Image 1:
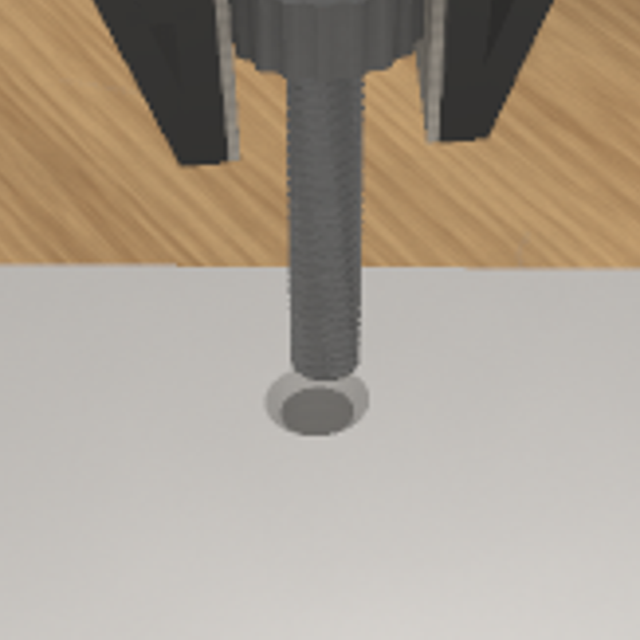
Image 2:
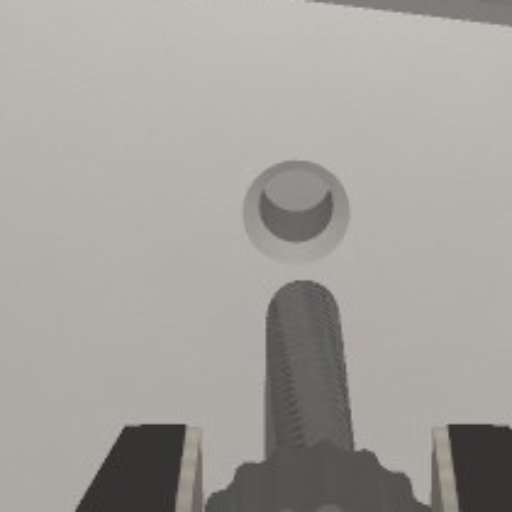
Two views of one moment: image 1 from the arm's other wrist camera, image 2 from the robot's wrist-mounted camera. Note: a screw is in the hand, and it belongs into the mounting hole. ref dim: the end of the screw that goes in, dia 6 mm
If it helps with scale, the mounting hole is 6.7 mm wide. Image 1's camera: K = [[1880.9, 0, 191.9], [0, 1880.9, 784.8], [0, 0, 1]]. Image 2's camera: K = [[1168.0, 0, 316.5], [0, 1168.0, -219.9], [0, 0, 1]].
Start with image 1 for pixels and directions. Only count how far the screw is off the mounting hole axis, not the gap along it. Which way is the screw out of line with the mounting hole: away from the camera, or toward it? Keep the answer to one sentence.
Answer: It is out of line toward the camera.
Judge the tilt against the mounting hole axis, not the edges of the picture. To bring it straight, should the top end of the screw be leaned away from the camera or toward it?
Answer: Lean it 2.6 degrees toward the camera.
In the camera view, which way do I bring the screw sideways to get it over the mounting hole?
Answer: To the left
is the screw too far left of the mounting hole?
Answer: no
